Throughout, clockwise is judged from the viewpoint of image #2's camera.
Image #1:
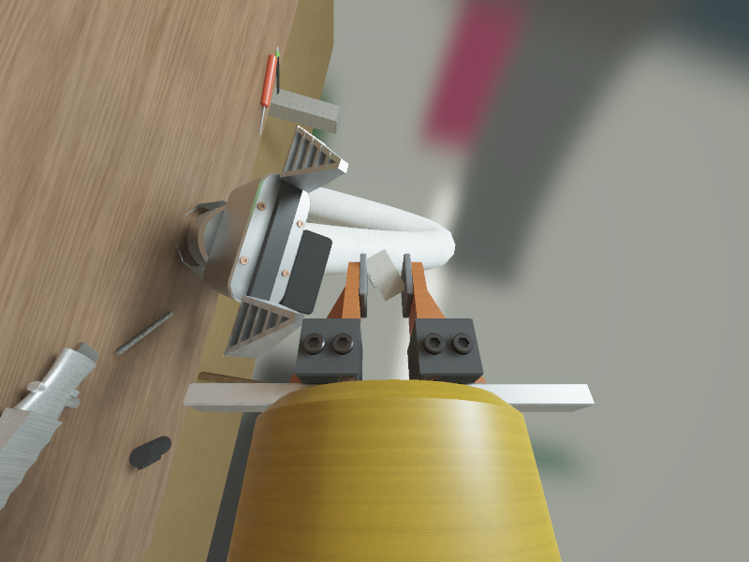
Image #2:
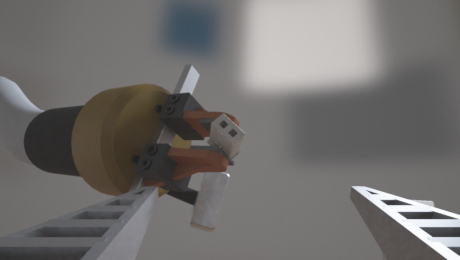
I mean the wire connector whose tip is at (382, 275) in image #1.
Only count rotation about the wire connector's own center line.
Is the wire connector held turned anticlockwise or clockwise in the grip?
clockwise
